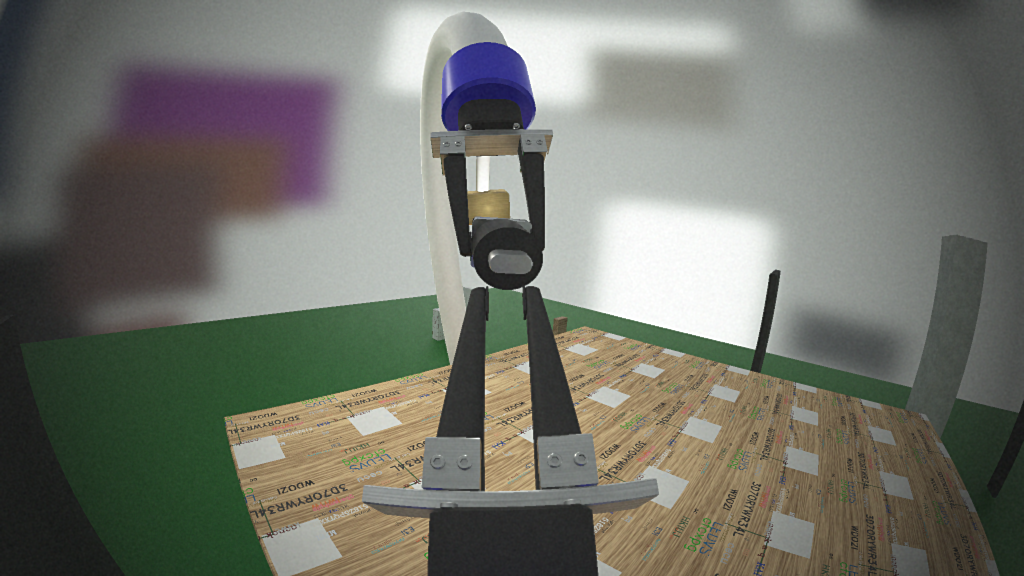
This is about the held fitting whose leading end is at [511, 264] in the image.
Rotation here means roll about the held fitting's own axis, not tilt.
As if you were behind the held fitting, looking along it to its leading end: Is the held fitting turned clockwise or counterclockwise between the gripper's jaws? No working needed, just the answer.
counterclockwise
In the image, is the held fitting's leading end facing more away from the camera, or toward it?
toward
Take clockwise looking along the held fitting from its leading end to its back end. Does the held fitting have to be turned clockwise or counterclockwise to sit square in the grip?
counterclockwise
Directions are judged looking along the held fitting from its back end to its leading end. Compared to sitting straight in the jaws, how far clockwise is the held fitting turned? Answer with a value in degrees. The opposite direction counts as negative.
-6
